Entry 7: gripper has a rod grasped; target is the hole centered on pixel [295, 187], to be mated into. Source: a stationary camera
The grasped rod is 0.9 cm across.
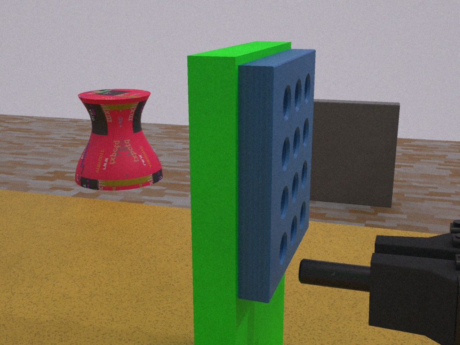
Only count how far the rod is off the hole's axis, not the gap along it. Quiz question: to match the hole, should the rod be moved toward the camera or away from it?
Away from it
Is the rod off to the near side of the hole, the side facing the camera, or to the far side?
near
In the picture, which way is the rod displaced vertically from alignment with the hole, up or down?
Down
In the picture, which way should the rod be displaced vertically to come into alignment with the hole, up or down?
Up
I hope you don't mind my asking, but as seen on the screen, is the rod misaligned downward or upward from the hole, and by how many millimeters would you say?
Downward, 30.4 mm
